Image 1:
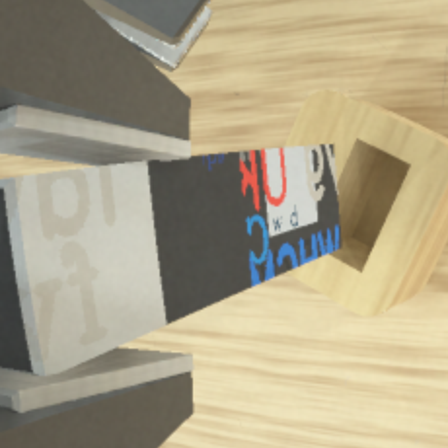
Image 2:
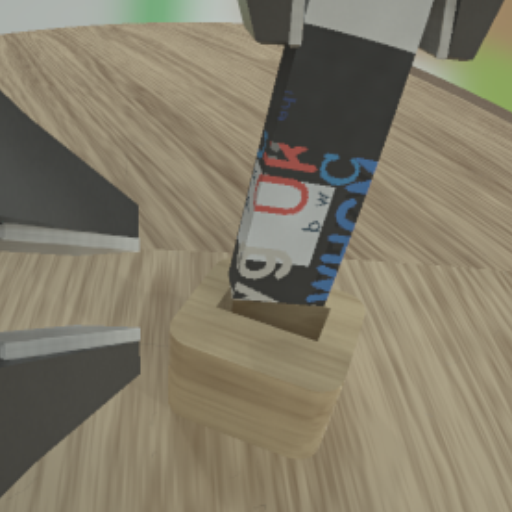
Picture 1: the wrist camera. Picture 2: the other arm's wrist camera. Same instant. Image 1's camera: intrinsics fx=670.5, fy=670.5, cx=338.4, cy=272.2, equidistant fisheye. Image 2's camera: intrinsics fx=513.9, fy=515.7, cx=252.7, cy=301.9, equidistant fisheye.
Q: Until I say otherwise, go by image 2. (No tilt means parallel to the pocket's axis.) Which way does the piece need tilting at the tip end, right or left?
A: Right
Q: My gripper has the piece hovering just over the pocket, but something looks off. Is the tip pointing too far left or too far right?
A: Too far left.
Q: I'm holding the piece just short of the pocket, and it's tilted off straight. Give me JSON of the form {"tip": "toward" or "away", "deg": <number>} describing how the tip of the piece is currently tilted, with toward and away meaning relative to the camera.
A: {"tip": "toward", "deg": 1.7}
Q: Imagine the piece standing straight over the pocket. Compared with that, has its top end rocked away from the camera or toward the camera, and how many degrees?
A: Away from the camera, 1.7 degrees.
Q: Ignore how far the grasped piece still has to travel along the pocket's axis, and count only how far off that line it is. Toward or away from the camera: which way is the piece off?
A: Toward the camera
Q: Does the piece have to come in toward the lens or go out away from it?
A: out
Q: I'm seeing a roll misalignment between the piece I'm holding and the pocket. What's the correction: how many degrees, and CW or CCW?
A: 28.2° CW
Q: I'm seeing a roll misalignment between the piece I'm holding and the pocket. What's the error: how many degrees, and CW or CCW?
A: 28.2° CCW
